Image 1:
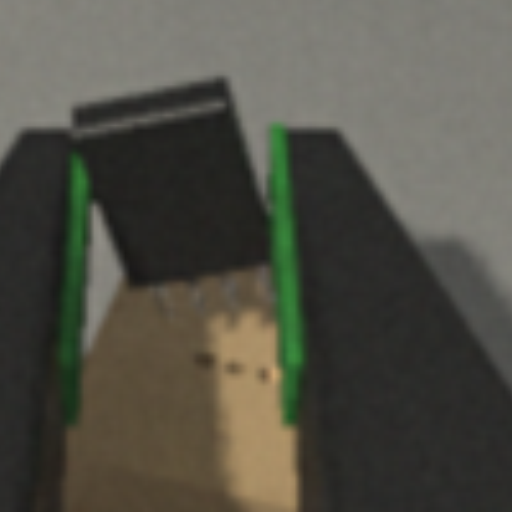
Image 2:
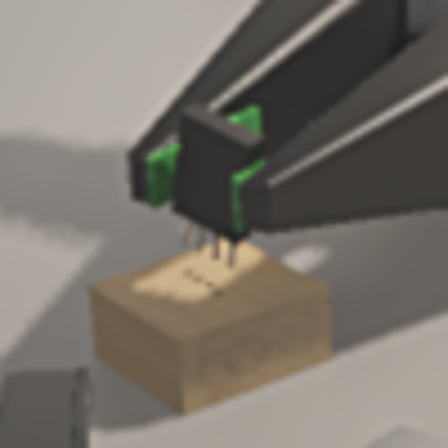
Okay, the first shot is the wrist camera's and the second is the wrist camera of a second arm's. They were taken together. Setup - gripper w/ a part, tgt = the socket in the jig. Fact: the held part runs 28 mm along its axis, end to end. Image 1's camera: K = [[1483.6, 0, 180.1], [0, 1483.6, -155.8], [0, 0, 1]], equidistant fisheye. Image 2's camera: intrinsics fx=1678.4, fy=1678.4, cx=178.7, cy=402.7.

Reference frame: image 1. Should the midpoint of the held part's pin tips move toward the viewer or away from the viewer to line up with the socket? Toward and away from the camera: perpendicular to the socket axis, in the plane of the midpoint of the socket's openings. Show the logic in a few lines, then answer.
Image 1: tip at x=218, y=308, socket at x=252, y=370
Image 2: tip at x=207, y=254, socket at x=203, y=281
Let g be the gap along the axis, d the offset away from image 1's camera, and s the offset to the right in image 1
s ≈ -3.9 mm
In image 1 it looks 6.3 mm out along the axis: 0.62 g + 0.78 d + 0.02 s = 6.3
In image 2 it looks 4.8 mm out along the axis: 0.91 g - 0.3 d + 0.29 s = 4.8
Solving: g = 7.3 mm, d = 2.4 mm
Answer: toward
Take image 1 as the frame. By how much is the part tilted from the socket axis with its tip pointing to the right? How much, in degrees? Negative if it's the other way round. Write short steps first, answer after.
Tip at x=218, y=308
20 mm back along its center line: x=168, y=165
If it were straight, that would be at x=221, y=170
The difference has a component of 53.8 px to the left
At about 10.54 px/mm, that's 53.8 / 10.54 = 5.1 mm
Its upper end leans asin(5.1 / 20) = 15° that way, so its tip points to the right
Answer: 15
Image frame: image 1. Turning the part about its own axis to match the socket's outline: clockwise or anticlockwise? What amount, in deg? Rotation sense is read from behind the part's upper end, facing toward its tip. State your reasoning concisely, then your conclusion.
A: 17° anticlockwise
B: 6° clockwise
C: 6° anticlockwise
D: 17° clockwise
Across its tip, its midline runs from x=163, y=317 to x=273, y=298
Matched to the socket, that would run from x=166, y=306 to x=271, y=310
So it's rolled about 17° anticlockwise
Answer: D
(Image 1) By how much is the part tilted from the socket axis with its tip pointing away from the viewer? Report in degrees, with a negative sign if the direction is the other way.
-3
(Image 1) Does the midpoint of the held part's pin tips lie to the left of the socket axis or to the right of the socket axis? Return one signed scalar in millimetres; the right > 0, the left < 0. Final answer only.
-3.9
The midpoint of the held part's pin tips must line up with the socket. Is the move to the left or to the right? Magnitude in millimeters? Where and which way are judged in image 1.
3.9 mm right
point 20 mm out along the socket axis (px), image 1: x=259, y=242
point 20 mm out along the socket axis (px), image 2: x=195, y=180
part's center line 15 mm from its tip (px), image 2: x=215, y=185
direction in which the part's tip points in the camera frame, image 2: [-0.08, 0.75, 0.66]
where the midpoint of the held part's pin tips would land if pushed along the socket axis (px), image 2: x=210, y=290
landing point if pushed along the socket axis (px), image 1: x=217, y=352
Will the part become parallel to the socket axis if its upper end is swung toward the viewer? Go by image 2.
no
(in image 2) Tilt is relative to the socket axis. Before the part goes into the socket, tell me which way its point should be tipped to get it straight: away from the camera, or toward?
Toward
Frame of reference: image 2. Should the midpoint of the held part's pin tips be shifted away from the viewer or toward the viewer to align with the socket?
away
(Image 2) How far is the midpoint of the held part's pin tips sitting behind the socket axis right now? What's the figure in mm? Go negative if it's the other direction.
-4.4
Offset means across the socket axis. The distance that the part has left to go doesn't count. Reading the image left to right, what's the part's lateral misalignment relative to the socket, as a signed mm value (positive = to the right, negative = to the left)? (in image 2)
+1.2 mm
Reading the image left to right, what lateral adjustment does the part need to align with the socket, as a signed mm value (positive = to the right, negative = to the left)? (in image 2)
-1.2 mm
